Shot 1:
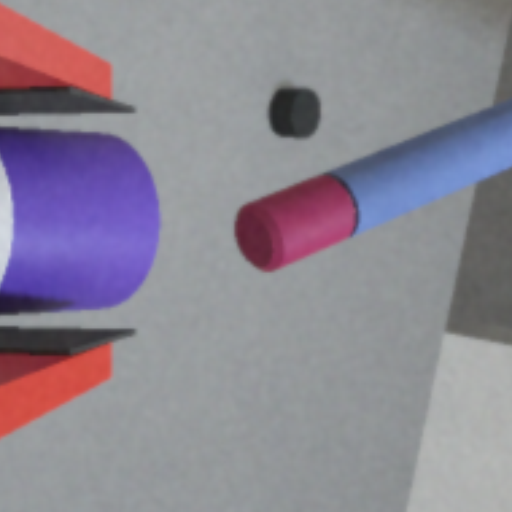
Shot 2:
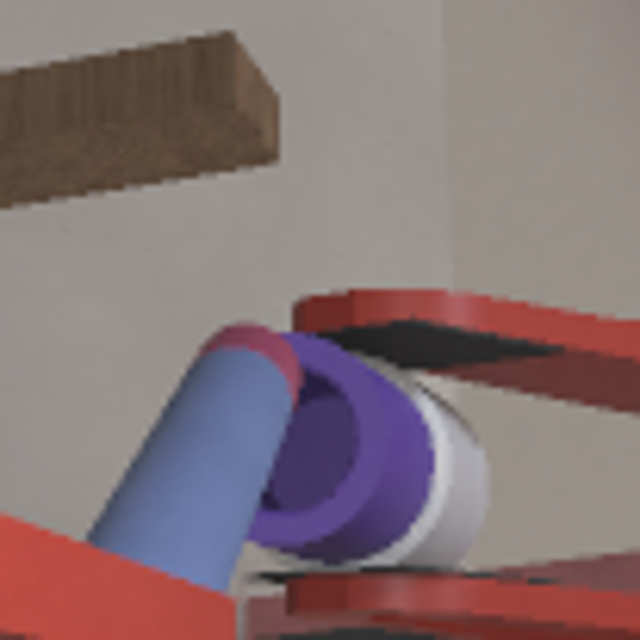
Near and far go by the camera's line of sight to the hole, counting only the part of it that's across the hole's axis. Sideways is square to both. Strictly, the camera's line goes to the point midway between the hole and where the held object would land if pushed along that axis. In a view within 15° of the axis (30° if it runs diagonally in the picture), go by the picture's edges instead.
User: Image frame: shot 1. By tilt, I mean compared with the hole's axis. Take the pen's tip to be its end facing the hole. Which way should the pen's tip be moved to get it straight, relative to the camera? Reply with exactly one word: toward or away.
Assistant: toward
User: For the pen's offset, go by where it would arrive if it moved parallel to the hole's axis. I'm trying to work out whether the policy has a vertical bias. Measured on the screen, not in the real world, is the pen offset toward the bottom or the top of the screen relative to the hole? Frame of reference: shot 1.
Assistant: Bottom
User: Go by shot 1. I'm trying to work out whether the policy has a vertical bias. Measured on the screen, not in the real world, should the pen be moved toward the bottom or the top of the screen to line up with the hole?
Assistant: Top
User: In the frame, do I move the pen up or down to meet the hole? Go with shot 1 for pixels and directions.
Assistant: up
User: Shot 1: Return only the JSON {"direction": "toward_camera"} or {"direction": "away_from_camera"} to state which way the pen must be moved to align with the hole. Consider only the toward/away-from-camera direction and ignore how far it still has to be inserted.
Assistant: {"direction": "away_from_camera"}
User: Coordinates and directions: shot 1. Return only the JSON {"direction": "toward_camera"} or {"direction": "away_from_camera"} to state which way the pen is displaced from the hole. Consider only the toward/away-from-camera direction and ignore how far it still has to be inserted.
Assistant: {"direction": "toward_camera"}
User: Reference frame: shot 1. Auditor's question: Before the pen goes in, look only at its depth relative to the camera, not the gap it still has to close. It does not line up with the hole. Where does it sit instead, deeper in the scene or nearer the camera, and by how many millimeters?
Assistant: Nearer the camera, 3.3 mm
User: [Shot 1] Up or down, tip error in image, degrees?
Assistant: Down 18°
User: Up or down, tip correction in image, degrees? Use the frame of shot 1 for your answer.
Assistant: Up 18°
